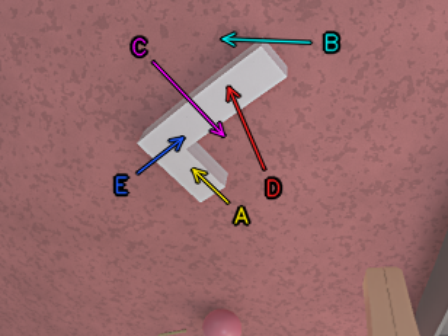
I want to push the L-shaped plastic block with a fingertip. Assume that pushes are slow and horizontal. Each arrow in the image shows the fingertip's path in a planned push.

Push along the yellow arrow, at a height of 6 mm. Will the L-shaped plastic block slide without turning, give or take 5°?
No.
